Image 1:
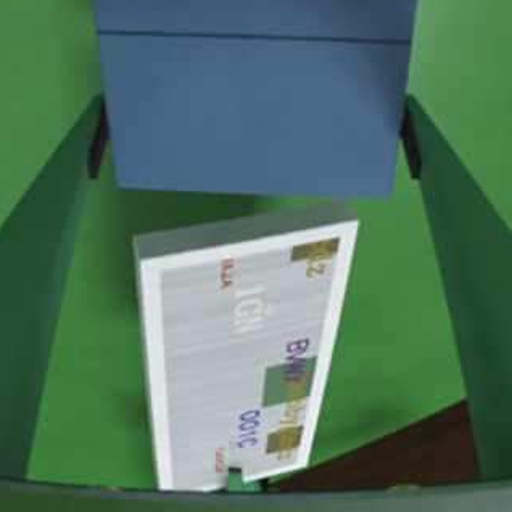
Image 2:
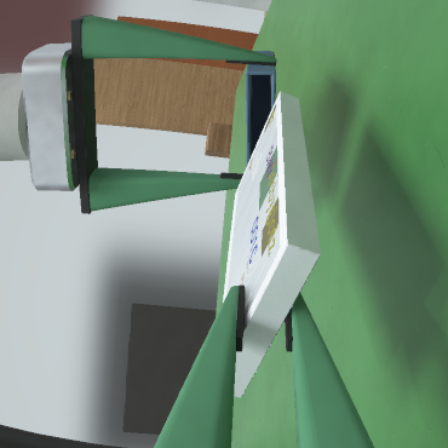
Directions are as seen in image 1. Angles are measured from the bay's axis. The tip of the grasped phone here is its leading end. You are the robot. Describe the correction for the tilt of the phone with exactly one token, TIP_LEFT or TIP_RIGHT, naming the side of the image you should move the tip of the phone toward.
TIP_LEFT

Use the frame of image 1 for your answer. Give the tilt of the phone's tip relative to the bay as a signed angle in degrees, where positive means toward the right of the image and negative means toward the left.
+3°

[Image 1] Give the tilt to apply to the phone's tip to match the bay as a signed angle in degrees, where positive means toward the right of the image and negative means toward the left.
-3°

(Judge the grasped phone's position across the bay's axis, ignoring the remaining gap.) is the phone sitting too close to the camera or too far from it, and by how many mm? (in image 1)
too far from the camera, 3 mm

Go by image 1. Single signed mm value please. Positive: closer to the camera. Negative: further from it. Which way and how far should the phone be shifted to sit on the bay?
3

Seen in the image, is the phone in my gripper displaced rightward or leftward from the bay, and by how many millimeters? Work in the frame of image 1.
Leftward, 2 mm
